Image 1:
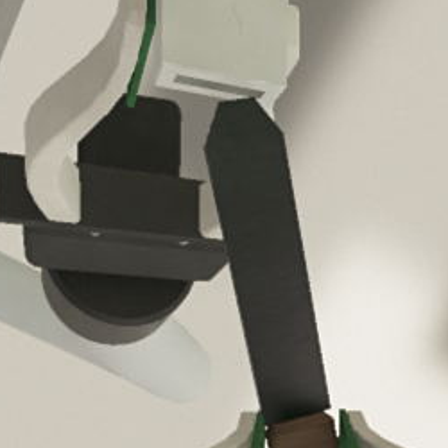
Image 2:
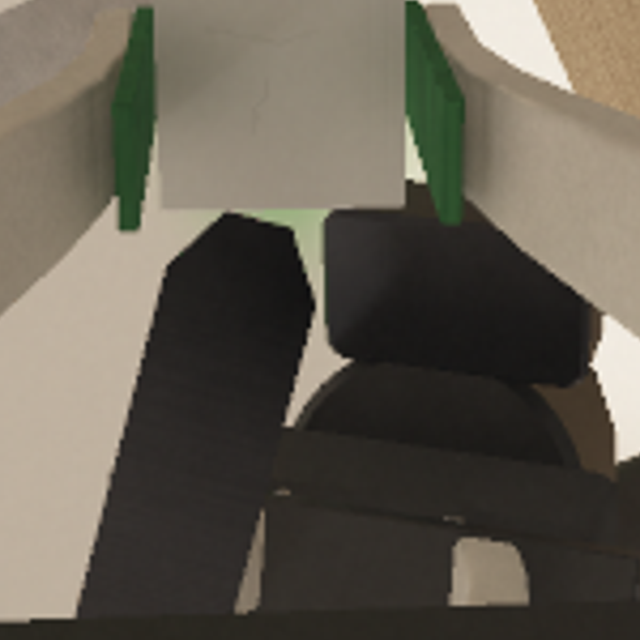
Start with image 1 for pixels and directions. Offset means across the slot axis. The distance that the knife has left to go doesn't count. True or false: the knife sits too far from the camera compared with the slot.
False

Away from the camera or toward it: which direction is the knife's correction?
Away from the camera.

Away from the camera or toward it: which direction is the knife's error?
Toward the camera.

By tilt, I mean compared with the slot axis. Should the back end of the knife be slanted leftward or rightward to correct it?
It should be slanted leftward.

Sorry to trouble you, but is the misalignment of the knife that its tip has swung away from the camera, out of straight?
No

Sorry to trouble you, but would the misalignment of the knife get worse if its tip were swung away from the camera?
No

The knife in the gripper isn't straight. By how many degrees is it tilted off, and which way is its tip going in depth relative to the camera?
12°, tip toward the camera

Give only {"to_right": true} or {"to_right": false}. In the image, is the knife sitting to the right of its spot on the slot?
{"to_right": true}
